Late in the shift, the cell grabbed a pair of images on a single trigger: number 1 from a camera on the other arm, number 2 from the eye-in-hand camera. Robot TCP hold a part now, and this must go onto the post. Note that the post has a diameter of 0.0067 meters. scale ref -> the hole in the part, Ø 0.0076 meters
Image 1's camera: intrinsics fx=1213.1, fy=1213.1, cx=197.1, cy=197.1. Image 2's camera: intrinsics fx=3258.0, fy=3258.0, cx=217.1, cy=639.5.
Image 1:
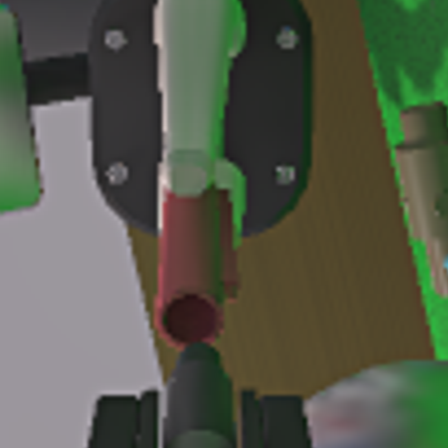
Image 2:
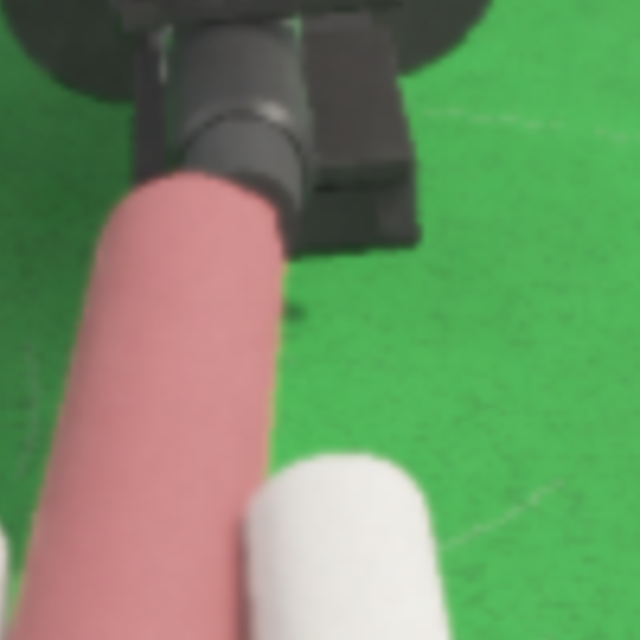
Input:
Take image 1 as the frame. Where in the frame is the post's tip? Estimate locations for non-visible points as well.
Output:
[199, 348]
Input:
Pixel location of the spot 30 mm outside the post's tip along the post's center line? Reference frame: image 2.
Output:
[264, 490]
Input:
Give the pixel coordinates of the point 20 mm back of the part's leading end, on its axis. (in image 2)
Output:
[167, 413]
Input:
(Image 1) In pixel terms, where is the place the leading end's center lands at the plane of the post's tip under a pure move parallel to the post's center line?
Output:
[190, 328]
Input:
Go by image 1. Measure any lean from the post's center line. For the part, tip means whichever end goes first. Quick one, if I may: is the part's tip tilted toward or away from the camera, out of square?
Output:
Away
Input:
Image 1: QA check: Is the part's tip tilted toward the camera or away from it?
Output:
The tip is tilted 4° away from the camera.
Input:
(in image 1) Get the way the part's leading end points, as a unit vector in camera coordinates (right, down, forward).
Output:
[0.00, 0.32, -0.95]
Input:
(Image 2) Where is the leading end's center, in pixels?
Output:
[190, 263]
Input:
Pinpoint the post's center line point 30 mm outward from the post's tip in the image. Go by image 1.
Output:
[198, 276]
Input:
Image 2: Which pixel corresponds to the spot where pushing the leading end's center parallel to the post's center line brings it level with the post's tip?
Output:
[190, 242]
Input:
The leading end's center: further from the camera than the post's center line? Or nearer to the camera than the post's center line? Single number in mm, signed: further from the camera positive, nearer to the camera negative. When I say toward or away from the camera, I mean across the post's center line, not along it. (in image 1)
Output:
-2.9
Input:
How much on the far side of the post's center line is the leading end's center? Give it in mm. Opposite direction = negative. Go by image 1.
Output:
-2.9
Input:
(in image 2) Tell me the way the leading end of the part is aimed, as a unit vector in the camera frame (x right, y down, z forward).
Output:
[0.05, -0.45, 0.89]
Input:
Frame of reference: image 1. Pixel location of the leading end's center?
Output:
[190, 319]
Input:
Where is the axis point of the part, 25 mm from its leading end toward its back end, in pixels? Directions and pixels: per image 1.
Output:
[190, 253]
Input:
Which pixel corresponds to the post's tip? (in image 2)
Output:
[247, 258]
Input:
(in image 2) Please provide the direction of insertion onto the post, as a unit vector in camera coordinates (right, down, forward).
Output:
[-0.02, -0.45, 0.89]
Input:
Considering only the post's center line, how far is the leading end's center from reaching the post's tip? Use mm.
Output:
3.2 mm
